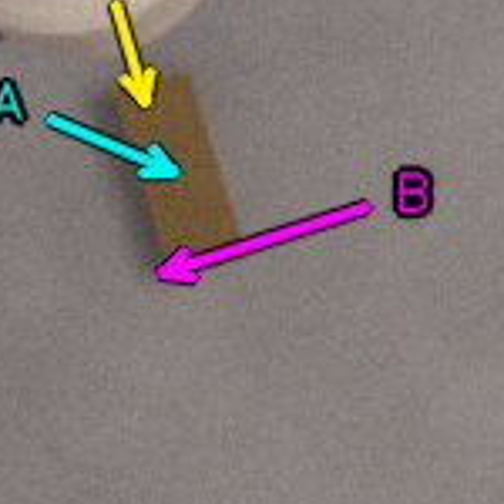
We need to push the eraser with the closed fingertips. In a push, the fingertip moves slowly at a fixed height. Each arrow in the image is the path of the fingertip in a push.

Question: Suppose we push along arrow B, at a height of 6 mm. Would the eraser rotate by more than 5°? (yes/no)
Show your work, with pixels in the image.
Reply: The push goes from (365, 207) to (163, 273).
In the image, it goes mostly left.
The center of mass is at (181, 175).
The push's line passes below the center of mass.
Pushing left, below the center of mass, turns it clockwise.
Answer: yes
